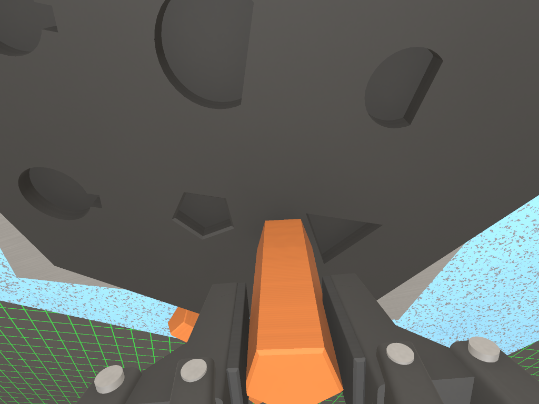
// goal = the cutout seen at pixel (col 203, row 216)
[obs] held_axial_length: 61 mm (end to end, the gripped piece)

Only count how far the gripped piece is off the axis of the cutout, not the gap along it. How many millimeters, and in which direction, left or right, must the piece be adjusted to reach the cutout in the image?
33.2 mm, left
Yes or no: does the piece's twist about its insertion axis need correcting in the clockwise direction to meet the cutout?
Yes
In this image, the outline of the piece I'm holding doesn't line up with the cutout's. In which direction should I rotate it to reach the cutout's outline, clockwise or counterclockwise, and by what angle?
Clockwise, 14.7°.
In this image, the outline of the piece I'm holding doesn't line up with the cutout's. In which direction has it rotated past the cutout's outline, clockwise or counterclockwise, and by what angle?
Counterclockwise, 14.7°.
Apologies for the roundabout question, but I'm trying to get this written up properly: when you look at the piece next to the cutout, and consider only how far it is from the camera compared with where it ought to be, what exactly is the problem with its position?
It's too far from the camera
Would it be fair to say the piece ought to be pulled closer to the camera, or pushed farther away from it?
pulled
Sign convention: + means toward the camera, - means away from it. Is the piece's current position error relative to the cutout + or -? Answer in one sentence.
The error is -.
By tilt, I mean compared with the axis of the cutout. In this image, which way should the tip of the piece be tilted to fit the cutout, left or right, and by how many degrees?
Left, 2.5 degrees
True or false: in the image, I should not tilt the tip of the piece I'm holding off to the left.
False
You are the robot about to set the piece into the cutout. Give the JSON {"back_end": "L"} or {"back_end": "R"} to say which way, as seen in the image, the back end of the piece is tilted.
{"back_end": "L"}
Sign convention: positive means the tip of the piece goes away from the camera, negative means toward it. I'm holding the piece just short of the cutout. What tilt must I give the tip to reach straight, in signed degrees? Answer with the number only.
-14.7
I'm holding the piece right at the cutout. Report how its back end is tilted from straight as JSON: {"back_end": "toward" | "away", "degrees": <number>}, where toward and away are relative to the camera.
{"back_end": "toward", "degrees": 14.7}
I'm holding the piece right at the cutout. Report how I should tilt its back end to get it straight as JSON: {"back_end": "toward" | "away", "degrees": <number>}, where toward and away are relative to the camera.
{"back_end": "away", "degrees": 14.7}
